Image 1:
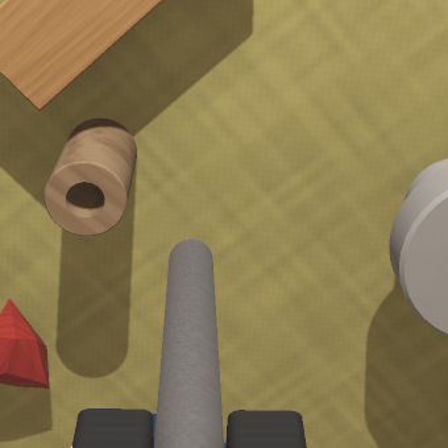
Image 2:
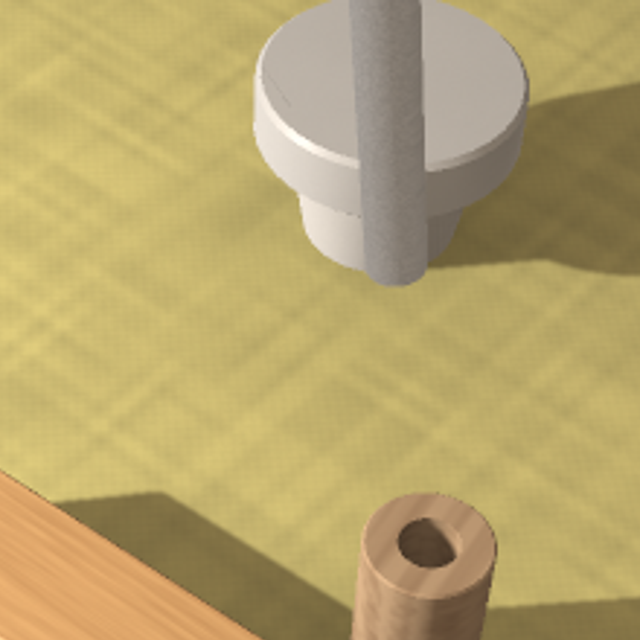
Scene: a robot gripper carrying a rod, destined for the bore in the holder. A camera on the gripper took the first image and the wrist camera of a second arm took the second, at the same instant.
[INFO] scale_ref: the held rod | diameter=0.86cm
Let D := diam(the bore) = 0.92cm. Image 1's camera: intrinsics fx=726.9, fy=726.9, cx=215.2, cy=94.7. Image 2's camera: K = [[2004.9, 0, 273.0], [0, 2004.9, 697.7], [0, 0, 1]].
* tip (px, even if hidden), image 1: [191, 257]
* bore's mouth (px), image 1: [85, 199]
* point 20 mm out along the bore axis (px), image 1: [71, 242]
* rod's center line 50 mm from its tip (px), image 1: [189, 419]
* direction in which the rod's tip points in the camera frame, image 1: [-0.03, -0.20, 0.98]
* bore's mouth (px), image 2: [429, 543]
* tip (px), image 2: [396, 269]
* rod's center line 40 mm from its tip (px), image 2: [386, 27]
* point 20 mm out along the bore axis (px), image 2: [443, 448]
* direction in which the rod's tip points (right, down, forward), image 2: [0.08, 0.56, 0.83]
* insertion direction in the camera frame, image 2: [-0.03, 0.57, 0.82]
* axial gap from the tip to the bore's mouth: 29.2 mm
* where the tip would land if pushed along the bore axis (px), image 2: [380, 415]
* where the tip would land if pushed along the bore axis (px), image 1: [192, 192]

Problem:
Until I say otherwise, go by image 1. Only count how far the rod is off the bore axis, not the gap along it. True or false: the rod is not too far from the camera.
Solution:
True

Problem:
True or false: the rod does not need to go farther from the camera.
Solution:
False

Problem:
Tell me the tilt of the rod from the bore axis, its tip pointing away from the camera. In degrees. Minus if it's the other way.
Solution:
+7

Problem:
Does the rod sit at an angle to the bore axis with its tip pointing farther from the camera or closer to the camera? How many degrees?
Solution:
farther, 7°
